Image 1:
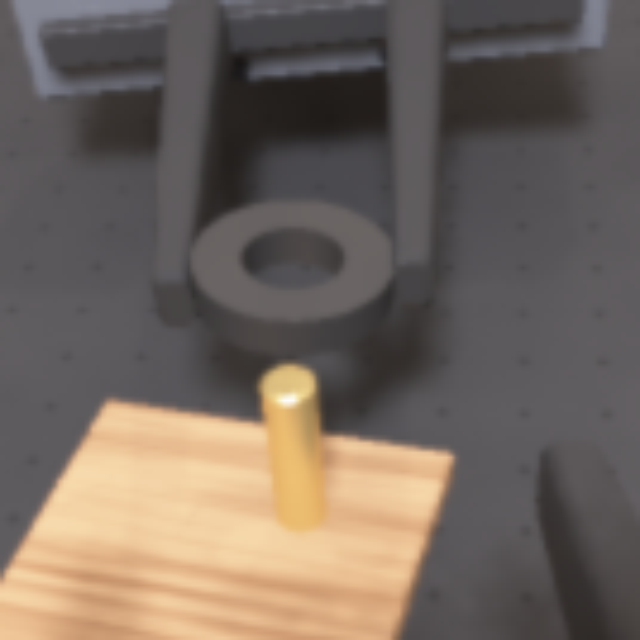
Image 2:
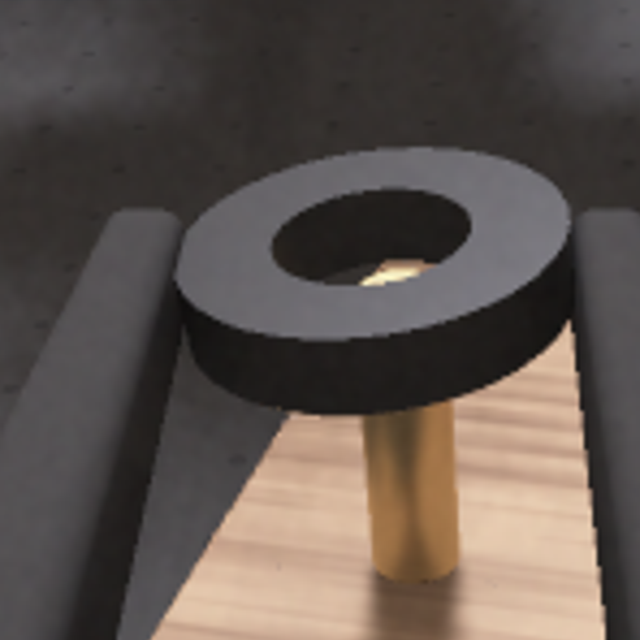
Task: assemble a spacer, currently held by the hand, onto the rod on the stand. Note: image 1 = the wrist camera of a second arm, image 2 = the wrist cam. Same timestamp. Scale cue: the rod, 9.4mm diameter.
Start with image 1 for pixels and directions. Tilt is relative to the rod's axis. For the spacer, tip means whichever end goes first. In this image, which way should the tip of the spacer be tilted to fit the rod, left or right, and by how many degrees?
Right, 4 degrees
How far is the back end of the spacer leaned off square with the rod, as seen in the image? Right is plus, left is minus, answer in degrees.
4°
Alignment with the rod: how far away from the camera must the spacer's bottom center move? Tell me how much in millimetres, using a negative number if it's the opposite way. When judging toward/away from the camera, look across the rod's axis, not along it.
-15
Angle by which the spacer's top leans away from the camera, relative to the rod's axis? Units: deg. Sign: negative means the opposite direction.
0
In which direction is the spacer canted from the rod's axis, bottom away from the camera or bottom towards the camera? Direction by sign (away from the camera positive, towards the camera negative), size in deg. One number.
0
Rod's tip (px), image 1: (288, 381)
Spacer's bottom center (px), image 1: (293, 293)
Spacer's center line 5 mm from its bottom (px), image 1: (292, 270)
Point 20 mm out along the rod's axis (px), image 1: (278, 285)
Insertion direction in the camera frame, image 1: [0.07, 0.70, 0.71]
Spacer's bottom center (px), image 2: (382, 310)
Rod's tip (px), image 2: (399, 290)
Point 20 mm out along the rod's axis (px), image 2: (386, 101)
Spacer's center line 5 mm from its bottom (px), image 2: (375, 260)
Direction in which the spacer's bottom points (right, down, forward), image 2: [0.11, 0.87, 0.49]
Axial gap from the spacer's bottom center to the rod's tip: 7 mm
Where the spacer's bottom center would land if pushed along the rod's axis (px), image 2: (386, 374)
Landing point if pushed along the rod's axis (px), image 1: (296, 324)
